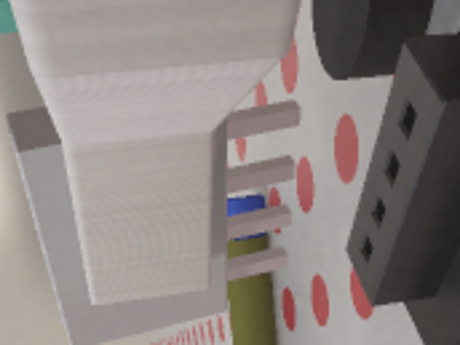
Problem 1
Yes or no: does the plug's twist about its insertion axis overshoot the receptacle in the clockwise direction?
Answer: No
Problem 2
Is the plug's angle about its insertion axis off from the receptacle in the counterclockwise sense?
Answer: Yes.
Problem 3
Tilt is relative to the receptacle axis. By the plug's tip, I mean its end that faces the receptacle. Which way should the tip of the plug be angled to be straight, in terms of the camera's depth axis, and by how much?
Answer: Toward the camera, 4°
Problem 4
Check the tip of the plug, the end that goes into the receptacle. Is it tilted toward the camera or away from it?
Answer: Away from it
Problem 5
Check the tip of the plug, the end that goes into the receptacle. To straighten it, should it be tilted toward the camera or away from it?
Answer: Toward the camera
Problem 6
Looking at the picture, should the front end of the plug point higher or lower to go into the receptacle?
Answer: lower
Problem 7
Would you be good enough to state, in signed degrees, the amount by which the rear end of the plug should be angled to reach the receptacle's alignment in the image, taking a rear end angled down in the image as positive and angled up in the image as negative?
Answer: -5°
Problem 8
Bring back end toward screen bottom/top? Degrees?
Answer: Toward screen top, 5°
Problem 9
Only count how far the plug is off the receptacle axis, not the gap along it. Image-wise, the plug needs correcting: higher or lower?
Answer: Lower
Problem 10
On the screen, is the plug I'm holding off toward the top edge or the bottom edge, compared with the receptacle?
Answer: top
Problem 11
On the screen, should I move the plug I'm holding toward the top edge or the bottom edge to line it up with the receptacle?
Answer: bottom
